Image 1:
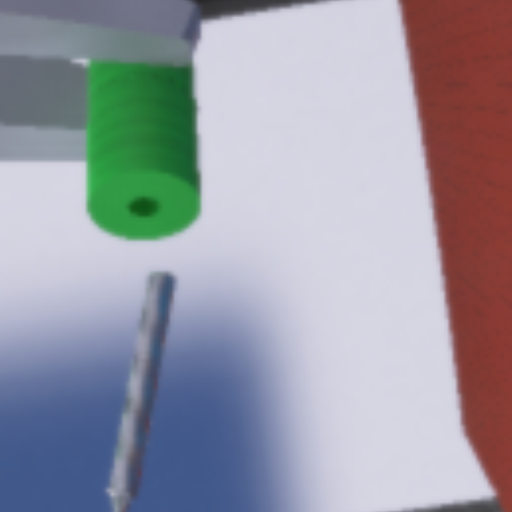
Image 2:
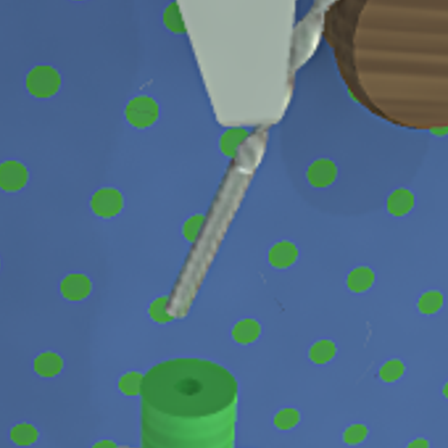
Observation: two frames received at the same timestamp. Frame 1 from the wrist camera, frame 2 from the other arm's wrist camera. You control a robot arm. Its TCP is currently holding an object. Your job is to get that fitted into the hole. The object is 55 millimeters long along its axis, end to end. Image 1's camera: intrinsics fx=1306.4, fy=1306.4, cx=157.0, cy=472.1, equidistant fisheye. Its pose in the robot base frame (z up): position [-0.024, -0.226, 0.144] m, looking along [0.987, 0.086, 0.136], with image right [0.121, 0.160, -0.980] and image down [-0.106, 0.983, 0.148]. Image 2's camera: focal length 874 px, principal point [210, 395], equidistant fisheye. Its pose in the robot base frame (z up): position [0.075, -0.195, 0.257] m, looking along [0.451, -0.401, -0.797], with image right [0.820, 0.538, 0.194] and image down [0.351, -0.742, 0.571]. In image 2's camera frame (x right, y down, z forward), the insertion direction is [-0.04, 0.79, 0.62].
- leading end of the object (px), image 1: [163, 274]
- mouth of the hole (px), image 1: [144, 207]
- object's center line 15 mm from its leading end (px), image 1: [138, 407]
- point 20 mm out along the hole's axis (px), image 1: [147, 355]
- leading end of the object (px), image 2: [175, 310]
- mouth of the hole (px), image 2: [188, 386]
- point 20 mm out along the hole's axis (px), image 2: [192, 257]
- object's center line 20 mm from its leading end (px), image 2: [229, 194]
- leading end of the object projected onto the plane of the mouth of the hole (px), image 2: [174, 377]
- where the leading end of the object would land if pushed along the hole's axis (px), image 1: [160, 195]
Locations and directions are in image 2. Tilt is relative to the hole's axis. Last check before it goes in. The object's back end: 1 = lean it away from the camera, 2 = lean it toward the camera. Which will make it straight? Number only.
1
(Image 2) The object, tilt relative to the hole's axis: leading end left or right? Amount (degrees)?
left, 18°
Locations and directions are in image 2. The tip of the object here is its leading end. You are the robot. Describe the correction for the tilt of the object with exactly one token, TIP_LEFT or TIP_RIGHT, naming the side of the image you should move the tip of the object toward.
TIP_RIGHT
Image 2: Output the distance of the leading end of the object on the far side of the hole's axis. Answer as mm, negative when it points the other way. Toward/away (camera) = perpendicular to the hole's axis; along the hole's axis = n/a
1.9
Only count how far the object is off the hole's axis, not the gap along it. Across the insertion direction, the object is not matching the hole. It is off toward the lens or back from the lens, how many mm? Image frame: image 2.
Back from the lens, 1.9 mm.
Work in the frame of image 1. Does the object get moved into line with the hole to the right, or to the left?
left
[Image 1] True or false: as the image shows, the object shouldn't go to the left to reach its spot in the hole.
False
